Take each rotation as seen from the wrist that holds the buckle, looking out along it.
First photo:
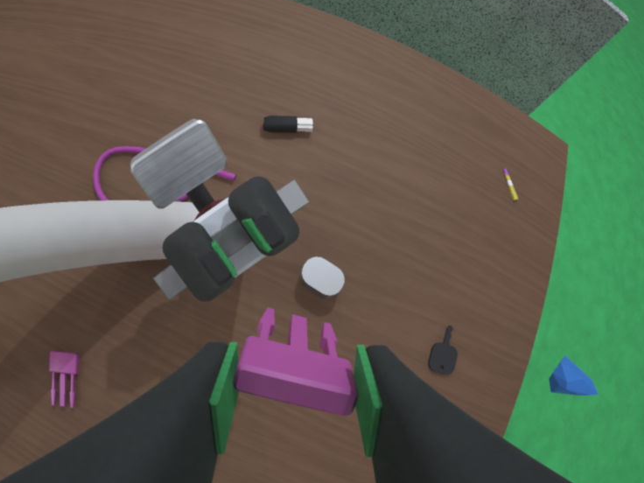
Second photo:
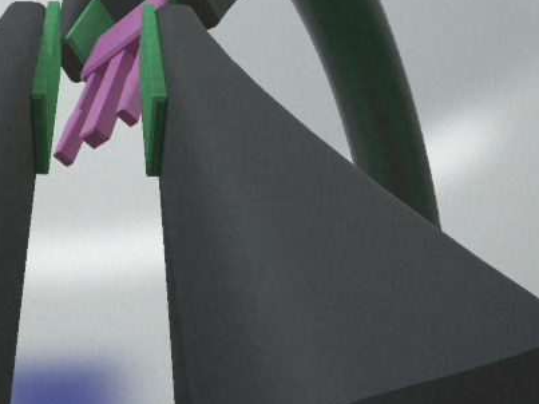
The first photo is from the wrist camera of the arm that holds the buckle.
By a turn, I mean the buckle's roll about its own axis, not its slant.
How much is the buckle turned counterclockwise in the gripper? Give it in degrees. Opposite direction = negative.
-14

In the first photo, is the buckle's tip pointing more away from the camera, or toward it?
Away
